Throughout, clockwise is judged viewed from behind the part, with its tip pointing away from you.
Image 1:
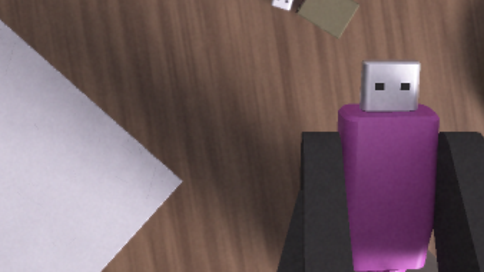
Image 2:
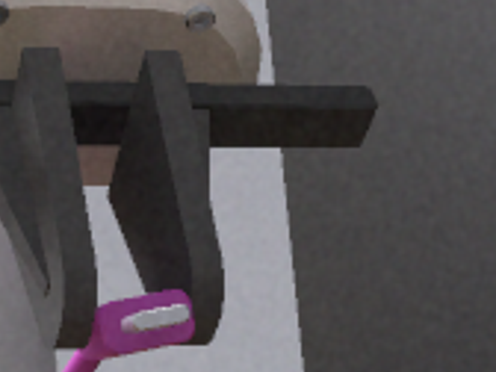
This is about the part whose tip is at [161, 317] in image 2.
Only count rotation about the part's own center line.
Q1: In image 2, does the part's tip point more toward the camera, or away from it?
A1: toward
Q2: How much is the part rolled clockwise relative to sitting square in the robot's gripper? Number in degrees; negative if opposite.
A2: 8.9
